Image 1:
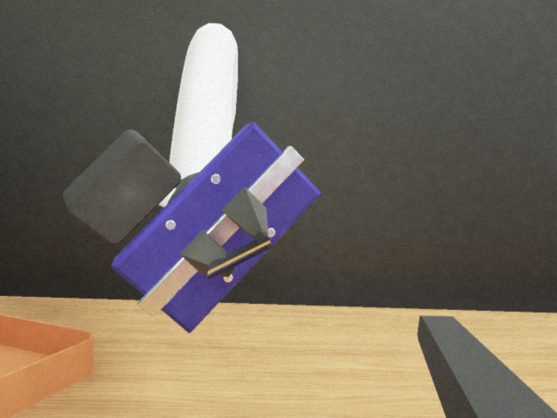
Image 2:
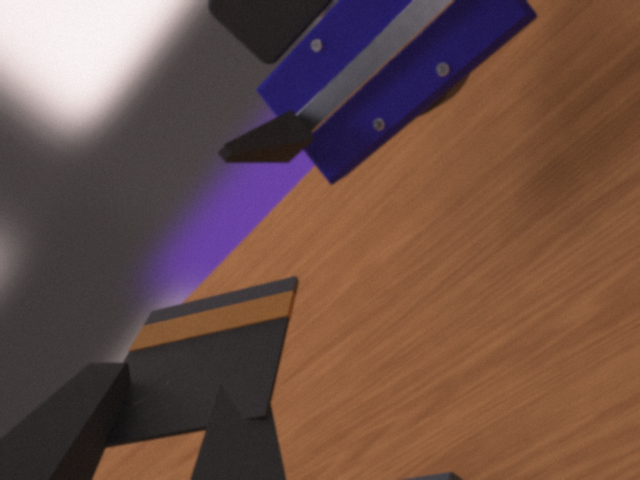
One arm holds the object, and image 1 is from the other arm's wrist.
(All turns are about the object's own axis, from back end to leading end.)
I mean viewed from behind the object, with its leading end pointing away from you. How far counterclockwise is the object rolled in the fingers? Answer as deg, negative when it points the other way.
19
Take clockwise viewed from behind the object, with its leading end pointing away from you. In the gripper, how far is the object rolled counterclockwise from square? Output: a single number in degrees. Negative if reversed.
19
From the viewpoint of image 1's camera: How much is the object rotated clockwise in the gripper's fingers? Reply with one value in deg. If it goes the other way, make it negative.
19
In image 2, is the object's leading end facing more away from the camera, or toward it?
away
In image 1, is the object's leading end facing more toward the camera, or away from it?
toward
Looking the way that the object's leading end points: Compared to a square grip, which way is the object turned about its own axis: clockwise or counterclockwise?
counterclockwise
